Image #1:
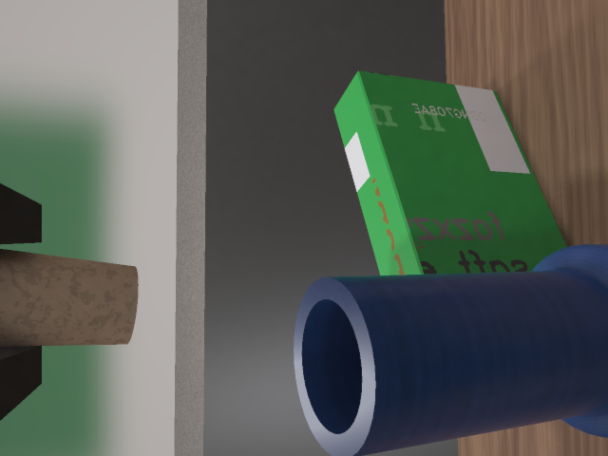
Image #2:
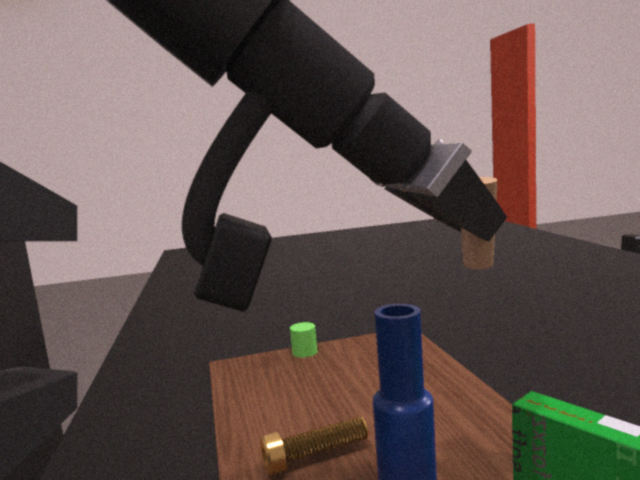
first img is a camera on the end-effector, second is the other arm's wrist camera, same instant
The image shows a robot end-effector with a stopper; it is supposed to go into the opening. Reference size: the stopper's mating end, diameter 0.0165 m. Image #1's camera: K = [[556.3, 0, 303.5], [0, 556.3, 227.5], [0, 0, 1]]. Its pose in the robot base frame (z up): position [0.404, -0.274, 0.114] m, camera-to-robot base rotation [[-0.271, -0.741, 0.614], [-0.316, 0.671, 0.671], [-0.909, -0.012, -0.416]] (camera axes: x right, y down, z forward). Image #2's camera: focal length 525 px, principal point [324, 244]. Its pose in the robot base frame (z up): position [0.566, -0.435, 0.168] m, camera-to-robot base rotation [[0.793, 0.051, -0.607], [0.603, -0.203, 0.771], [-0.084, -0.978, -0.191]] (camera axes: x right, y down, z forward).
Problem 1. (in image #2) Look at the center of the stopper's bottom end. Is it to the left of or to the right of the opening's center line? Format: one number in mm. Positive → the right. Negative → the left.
41.3
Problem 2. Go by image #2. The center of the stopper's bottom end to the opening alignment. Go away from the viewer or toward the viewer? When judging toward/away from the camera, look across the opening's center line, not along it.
Toward
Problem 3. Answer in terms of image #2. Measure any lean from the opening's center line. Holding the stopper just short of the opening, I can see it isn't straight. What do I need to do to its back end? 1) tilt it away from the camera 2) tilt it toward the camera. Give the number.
1
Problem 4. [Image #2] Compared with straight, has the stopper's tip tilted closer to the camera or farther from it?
Farther from the camera.
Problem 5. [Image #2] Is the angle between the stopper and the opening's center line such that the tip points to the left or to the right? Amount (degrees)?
Left, 1°
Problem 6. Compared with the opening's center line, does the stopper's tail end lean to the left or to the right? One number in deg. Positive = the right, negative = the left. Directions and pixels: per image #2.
1
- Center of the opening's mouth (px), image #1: [328, 365]
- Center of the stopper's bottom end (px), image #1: [130, 304]
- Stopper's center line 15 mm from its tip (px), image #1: [42, 299]
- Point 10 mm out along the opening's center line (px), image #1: [257, 372]
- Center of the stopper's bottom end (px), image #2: [478, 264]
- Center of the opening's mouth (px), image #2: [397, 310]
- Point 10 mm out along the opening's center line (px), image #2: [396, 292]
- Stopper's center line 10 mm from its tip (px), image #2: [478, 245]
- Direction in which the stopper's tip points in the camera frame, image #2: [0.09, 0.95, 0.30]
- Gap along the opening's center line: 19.7 mm
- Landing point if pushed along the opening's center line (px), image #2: [479, 301]
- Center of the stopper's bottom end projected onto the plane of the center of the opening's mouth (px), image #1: [231, 300]
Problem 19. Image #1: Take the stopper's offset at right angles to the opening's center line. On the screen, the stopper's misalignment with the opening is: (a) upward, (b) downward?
(a) upward
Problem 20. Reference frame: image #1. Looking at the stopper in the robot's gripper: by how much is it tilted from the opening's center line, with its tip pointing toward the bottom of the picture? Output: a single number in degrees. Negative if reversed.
6
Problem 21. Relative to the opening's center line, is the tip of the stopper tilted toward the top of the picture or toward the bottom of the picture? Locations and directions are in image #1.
Down
